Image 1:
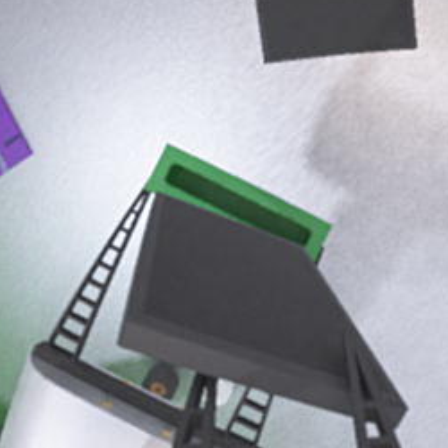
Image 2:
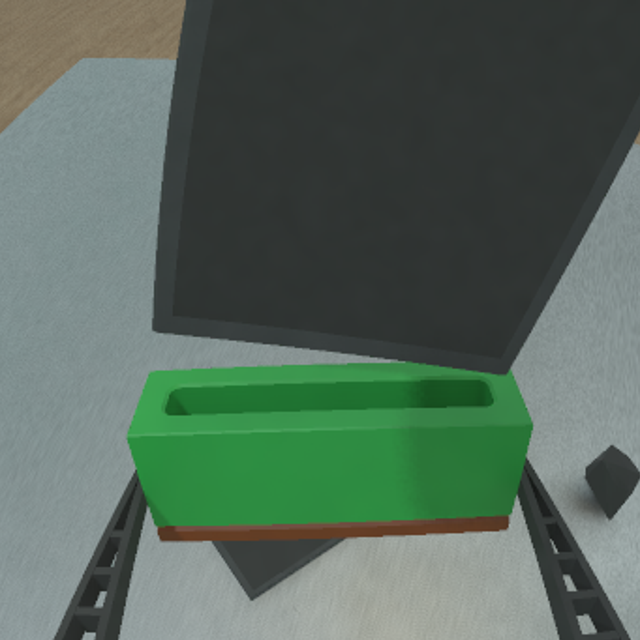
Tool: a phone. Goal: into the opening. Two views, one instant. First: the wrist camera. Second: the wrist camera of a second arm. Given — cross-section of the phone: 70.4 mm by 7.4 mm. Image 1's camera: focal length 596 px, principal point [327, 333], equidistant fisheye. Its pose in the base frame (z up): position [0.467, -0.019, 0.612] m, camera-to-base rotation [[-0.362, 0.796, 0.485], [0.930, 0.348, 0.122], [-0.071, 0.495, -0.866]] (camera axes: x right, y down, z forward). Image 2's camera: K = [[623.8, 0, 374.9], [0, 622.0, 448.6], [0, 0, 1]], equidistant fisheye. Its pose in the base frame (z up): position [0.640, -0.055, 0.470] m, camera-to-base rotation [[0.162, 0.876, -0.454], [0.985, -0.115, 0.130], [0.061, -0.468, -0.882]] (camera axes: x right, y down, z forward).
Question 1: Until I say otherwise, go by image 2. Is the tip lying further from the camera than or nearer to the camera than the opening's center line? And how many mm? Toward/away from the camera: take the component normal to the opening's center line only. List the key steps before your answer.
Tip at [338, 343], opening at [328, 393]
Gap along the axis ≈ 18.9 mm
Pushed straight in, it lands at [339, 419]
Its miss has a component of 26.1 px nearer to the camera
Scale that way ≈ 2.83 px/mm
Offset = 26.1 / 2.83 = 9.2 mm
Answer: nearer, 9.2 mm
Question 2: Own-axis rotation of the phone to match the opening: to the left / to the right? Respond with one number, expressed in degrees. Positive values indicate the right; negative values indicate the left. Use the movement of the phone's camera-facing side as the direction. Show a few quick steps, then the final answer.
Across its tip, its midline runs from [158, 322] to [499, 366]
Matched to the opening, that would run from [160, 315] to [501, 373]
So it's rolled about 4° to the right
Answer: -4
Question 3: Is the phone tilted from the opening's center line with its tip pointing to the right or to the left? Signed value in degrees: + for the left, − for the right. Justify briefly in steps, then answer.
Tip at [338, 343]
50 mm back along its center line: [418, 98]
If it were straight, that would be at [336, 78]
The difference has a component of 79.4 px to the right
At about 6.61 px/mm, that's 79.4 / 6.61 = 12.0 mm
Its rear end leans asin(12.0 / 50) = 14° that way, so its tip points to the left
Answer: 14
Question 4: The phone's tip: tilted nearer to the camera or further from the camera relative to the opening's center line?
further
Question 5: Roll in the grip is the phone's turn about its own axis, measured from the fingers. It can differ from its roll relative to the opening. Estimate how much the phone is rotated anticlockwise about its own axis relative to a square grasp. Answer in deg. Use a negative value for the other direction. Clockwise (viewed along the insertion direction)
-26
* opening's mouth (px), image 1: [237, 205]
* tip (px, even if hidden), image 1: [229, 226]
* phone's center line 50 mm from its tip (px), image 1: [238, 261]
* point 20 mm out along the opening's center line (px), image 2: [326, 315]
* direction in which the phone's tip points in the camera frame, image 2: [-0.27, 0.63, 0.73]
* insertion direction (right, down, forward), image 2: [-0.02, 0.75, 0.67]
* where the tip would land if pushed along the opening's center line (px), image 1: [232, 225]
